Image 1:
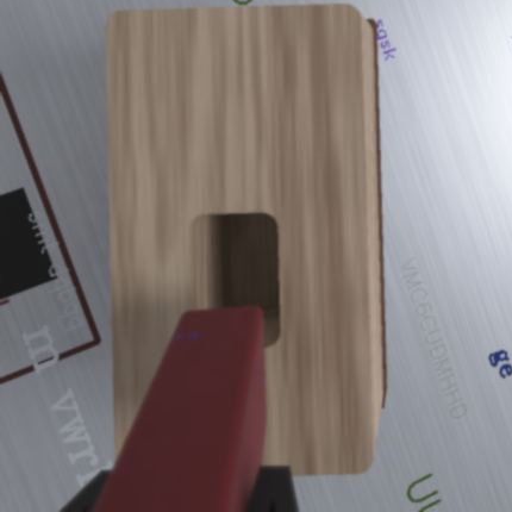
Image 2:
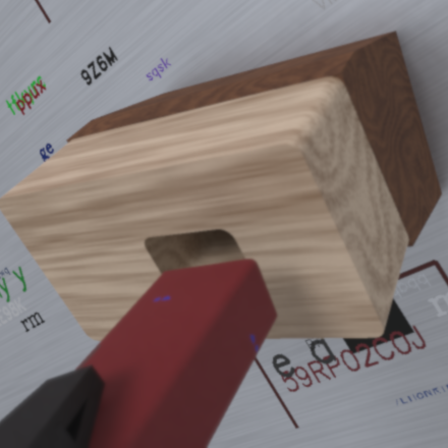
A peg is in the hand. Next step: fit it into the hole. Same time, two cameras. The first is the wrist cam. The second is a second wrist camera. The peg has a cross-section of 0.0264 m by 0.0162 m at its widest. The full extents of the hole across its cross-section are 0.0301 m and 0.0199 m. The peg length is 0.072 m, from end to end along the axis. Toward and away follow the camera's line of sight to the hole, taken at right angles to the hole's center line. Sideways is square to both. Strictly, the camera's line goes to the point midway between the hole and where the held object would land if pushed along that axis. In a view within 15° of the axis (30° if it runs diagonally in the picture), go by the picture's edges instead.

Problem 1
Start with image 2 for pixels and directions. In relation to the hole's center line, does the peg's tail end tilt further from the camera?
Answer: No

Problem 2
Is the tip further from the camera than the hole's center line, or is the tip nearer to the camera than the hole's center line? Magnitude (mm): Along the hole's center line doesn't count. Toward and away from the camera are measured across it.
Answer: Nearer, 12.2 mm

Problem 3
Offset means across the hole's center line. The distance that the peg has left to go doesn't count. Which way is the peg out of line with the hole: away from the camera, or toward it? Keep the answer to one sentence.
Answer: It is out of line toward the camera.
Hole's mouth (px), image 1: x=234, y=280
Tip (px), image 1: x=224, y=370
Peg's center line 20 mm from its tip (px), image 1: x=210, y=426
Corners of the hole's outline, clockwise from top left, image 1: x=188, y=214, x=277, y=211, x=281, y=347, x=191, y=349
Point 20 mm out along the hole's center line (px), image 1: x=205, y=308
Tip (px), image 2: x=218, y=295
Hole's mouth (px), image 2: x=199, y=262
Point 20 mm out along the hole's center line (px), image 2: x=158, y=322
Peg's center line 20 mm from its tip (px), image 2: x=174, y=355
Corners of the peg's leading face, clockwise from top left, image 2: x=159, y=271, x=255, y=257, x=279, y=320, x=184, y=330
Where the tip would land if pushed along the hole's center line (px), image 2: x=242, y=254
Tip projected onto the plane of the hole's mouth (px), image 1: x=242, y=346

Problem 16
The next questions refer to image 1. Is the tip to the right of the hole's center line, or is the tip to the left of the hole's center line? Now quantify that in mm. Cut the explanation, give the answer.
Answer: Right, 1.7 mm

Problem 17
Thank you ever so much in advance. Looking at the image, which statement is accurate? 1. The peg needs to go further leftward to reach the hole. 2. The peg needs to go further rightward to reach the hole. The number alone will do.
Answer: 1

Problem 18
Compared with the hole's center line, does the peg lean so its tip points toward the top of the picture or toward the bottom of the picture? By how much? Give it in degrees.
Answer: Up, 6 degrees

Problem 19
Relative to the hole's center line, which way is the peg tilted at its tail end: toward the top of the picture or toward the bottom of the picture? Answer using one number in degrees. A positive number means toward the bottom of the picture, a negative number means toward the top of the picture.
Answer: +6
